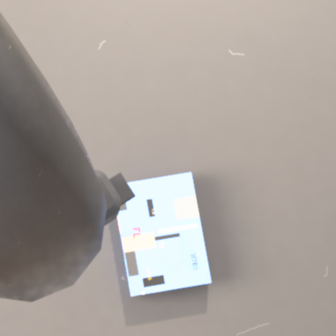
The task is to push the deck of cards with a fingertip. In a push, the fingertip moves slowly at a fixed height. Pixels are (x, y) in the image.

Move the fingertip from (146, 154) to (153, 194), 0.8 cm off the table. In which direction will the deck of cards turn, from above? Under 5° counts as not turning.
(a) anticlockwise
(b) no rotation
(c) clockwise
b
